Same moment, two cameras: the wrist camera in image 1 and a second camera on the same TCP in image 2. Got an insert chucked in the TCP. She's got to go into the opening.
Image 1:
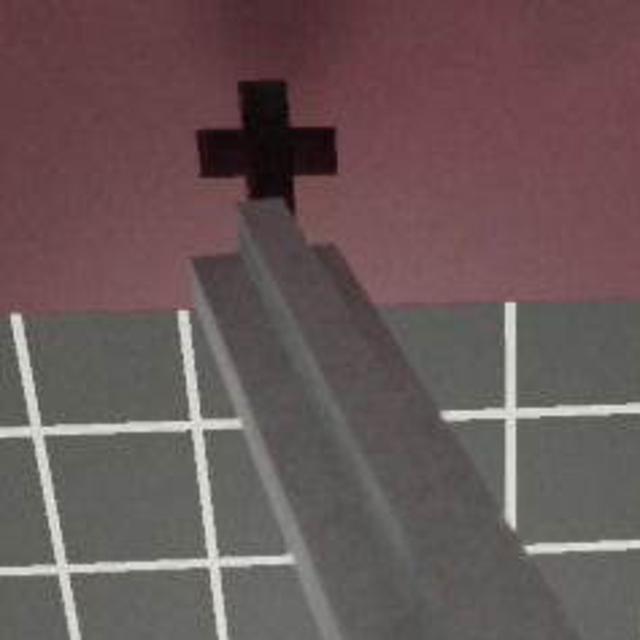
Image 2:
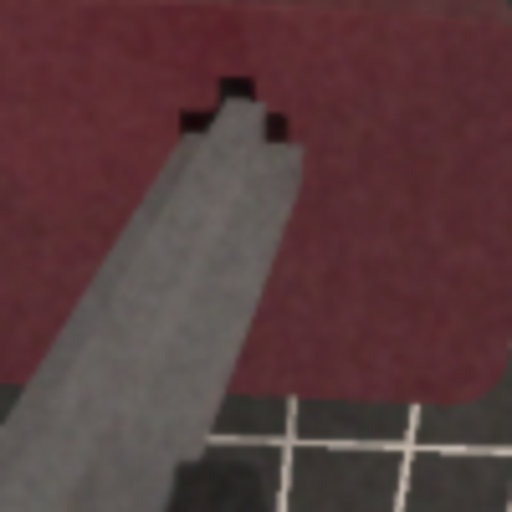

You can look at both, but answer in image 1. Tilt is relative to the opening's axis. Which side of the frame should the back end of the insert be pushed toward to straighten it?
Left

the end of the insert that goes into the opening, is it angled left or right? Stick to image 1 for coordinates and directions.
left

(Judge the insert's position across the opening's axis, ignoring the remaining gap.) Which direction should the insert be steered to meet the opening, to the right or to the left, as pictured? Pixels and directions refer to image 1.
It should be steered to the left.

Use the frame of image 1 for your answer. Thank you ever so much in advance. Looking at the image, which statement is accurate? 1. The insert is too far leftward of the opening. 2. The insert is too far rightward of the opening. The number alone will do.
2

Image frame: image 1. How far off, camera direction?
5.3 mm too far from the camera.

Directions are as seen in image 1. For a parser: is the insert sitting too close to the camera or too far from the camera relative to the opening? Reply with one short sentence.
It is too far from the camera.
